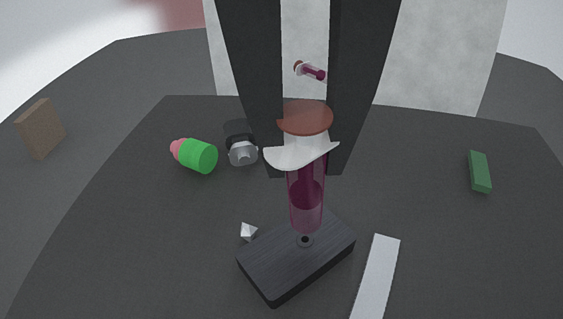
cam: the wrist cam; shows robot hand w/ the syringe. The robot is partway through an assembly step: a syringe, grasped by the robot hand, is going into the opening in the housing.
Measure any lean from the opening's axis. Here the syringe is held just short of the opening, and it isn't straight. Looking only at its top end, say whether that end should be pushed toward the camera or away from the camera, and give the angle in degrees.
Away from the camera, 5°

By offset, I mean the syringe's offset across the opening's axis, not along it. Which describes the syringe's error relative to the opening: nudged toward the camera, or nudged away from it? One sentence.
It's nudged toward the camera.

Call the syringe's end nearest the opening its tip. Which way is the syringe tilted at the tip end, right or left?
Right

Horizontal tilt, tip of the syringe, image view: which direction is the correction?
Left

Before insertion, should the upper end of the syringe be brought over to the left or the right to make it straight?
right
